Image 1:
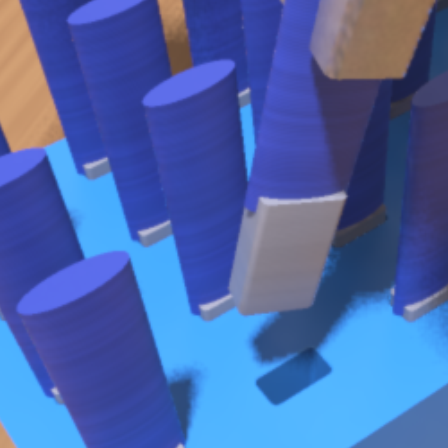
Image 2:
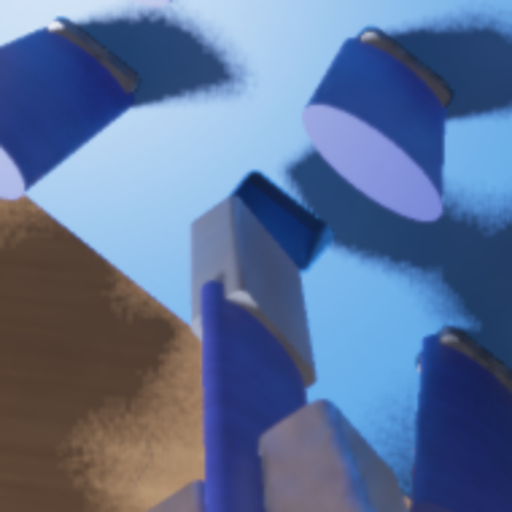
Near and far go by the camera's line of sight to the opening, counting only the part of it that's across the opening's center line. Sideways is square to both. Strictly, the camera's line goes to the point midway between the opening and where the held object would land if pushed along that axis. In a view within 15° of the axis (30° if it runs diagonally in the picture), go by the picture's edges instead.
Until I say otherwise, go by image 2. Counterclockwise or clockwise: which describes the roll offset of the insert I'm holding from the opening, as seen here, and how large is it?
Clockwise, 16°.
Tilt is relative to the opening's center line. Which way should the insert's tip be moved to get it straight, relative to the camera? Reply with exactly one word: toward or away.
away
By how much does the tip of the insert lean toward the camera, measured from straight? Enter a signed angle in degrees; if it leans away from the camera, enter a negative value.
6°
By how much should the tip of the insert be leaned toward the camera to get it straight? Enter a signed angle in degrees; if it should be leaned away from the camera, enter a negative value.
-6°
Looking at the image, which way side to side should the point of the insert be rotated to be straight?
Right
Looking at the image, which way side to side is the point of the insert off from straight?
Left
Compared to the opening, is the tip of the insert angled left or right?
Left.
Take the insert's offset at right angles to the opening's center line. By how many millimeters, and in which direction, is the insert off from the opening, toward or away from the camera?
2.1 mm toward the camera
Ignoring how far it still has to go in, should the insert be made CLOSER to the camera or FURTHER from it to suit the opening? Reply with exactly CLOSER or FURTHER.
FURTHER
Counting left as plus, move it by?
-2.1 mm
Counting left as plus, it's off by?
2.1 mm
